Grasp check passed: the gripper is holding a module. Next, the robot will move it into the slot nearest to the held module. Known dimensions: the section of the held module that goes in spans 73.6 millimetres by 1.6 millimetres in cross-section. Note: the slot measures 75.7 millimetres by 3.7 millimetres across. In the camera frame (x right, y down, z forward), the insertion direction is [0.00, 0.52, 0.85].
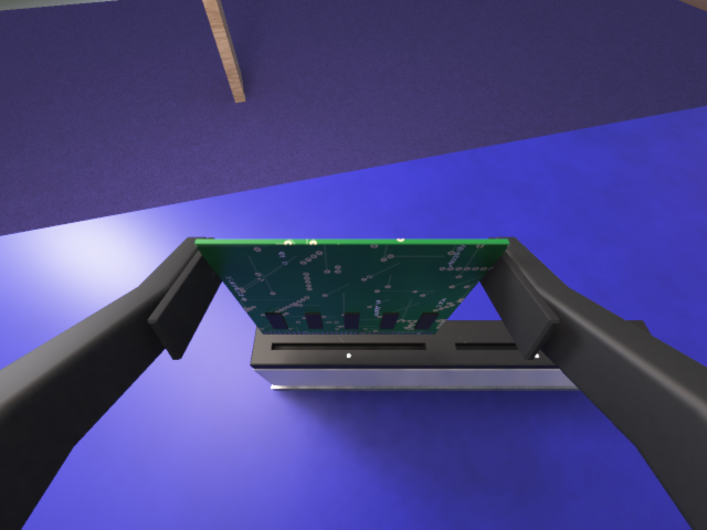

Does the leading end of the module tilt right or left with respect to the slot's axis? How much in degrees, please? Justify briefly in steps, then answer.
Leading end at (348, 333)
50 mm back along its center line: (351, 274)
If it were straight, that would be at (350, 274)
The difference has a component of 0.1 px right
At about 3.57 px/mm, that's 0.1 / 3.57 = 0.0 mm
Its top leans asin(0.0 / 50) = 0° that way
Final answer: 0 deg
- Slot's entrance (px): (348, 346)
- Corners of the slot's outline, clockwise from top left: (271, 342), (425, 342), (426, 350), (270, 350)
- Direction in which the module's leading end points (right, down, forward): [0.00, 0.52, 0.85]
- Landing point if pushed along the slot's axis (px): (348, 345)
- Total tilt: 0 deg
